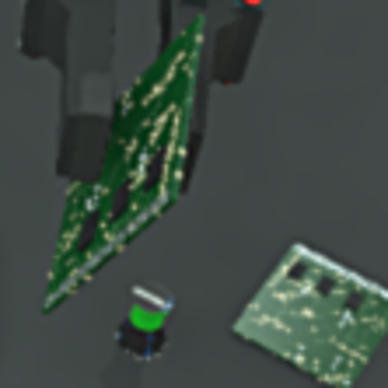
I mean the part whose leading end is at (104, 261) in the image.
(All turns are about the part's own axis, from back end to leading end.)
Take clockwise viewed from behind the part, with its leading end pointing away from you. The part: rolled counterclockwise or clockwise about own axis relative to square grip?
counterclockwise

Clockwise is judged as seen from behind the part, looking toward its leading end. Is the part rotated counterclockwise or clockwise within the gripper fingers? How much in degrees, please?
counterclockwise, 25°

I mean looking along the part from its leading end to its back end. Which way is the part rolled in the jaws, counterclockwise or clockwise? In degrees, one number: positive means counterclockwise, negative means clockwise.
-25
